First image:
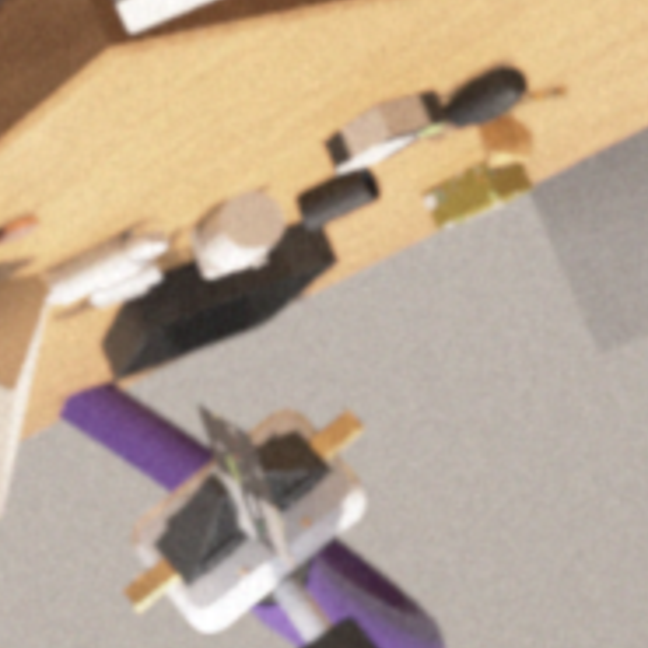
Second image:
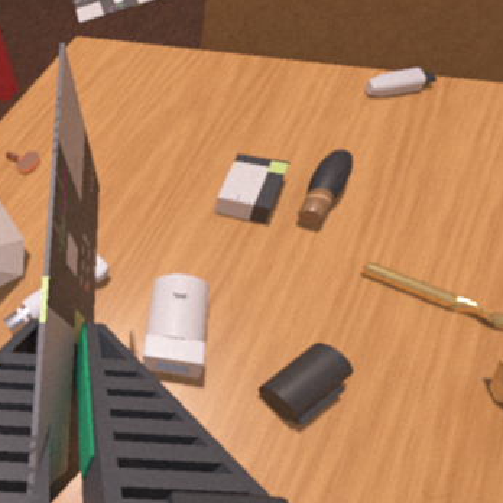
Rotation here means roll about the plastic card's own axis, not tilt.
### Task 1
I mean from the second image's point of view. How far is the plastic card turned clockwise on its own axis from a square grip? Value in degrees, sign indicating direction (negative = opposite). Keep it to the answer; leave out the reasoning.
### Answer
-18
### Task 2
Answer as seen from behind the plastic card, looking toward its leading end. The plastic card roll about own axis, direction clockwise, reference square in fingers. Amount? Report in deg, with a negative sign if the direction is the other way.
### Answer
-18
